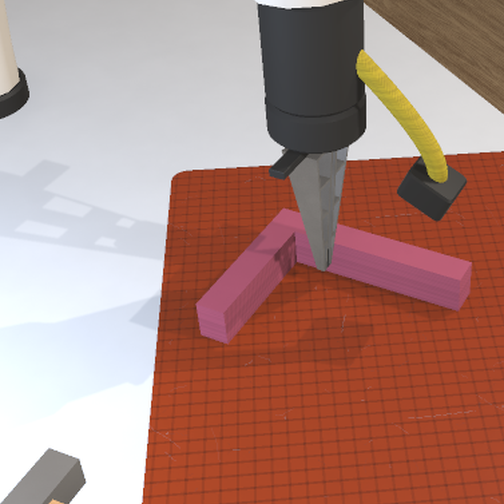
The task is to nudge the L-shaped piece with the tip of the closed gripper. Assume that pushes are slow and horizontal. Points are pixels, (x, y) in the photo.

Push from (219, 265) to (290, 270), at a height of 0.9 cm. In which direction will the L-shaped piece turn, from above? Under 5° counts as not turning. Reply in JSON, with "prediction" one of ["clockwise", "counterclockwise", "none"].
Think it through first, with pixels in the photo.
In the photo, it goes mostly right.
The center of mass is at (322, 267). Projected to the push's height, it's at (322, 273).
The push's line passes through the center of mass.
Pushing right, through the center of mass, slides it with almost no turn.
Answer: {"prediction": "none"}
